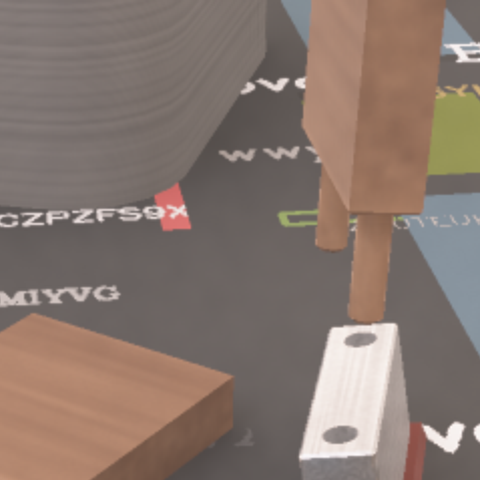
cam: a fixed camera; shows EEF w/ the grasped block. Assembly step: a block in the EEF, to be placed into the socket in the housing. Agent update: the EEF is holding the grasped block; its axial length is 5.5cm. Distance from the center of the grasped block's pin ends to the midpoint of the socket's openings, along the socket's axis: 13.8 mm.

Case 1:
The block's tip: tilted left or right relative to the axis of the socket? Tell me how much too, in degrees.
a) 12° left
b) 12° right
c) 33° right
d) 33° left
a

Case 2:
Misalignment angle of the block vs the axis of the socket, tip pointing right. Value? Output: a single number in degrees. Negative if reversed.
-12

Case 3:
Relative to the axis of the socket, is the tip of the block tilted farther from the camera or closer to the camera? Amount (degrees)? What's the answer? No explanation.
closer, 4°

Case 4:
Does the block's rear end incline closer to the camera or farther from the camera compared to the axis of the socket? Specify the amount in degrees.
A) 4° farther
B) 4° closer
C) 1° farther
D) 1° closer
A

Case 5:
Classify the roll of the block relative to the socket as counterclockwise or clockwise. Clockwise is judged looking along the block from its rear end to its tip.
counterclockwise

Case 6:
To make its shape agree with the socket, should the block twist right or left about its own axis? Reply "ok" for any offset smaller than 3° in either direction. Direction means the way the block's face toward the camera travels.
left

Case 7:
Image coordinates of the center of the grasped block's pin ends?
(347, 282)

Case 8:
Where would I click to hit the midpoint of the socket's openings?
(350, 384)

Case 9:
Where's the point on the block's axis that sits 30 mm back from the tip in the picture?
(369, 41)

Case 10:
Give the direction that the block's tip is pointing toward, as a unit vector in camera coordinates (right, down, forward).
[-0.03, 0.89, 0.45]

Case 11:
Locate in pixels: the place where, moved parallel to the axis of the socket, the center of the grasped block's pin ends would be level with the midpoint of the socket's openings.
(360, 379)

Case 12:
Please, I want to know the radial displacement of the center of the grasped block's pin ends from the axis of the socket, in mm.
2 mm
